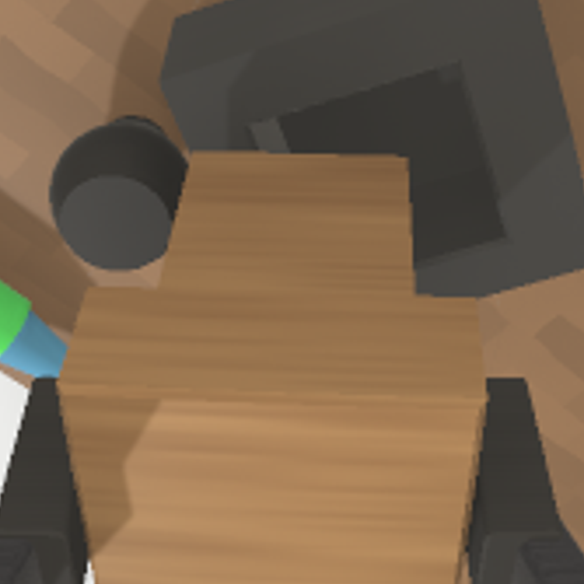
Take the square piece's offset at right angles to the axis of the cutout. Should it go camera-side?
Yes.
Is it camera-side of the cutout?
No.
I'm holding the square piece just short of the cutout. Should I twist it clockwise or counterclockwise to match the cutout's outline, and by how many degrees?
Counterclockwise, 19.0 degrees.
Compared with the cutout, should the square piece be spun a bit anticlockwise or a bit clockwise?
anticlockwise
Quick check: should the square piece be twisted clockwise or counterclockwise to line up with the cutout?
counterclockwise
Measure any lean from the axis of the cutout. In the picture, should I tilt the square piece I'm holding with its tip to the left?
Yes
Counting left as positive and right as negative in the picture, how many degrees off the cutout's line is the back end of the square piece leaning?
3.3°
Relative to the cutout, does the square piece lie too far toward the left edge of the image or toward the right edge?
It lies too far toward the left edge.
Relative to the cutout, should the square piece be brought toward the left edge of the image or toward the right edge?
It should be brought toward the right edge.
